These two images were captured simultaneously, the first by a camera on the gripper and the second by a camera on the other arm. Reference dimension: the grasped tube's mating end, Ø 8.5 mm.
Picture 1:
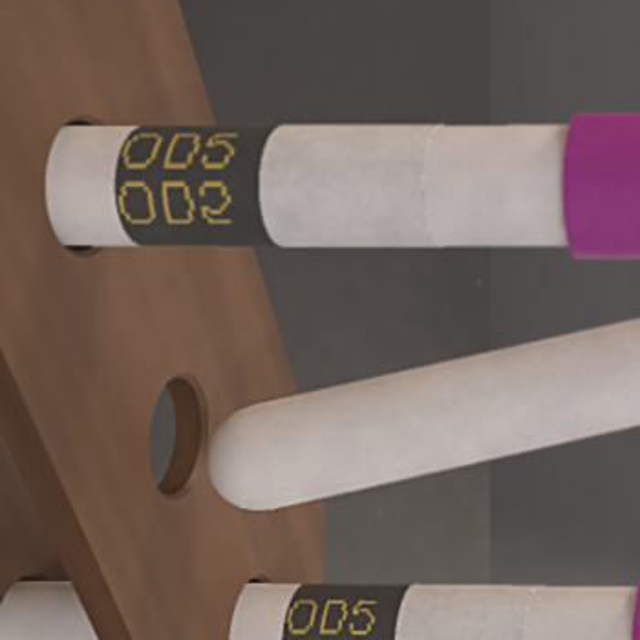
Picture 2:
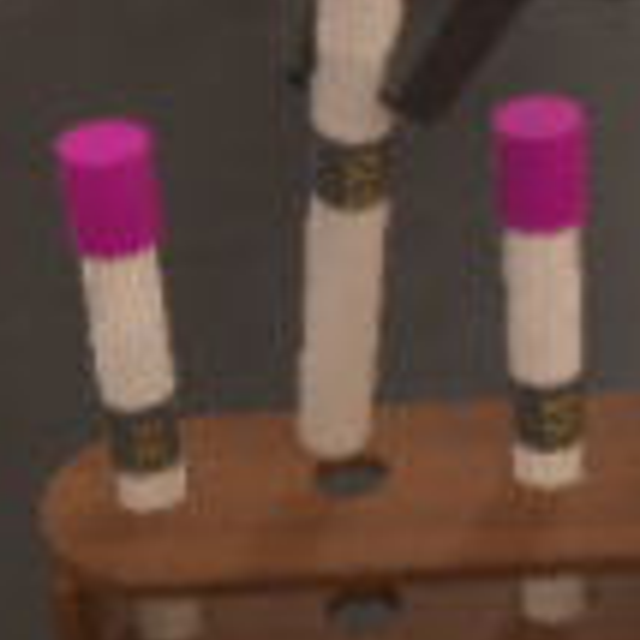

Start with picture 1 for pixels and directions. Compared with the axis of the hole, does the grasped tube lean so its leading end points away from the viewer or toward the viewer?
toward
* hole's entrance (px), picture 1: (180, 435)
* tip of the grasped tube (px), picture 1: (211, 468)
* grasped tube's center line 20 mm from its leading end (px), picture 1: (458, 412)
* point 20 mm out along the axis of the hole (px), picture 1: (424, 437)
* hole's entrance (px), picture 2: (350, 473)
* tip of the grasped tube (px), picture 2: (333, 447)
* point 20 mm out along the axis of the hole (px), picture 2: (338, 337)
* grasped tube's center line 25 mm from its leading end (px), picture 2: (342, 301)
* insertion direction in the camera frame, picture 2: [0.05, 0.86, 0.52]
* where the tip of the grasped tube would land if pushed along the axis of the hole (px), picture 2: (335, 465)
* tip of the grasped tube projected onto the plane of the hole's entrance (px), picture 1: (177, 468)
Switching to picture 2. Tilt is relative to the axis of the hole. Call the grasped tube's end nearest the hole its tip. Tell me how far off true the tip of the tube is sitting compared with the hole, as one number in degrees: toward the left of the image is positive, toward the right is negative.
6°
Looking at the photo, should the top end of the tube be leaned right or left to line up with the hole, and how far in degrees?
Left, 6°
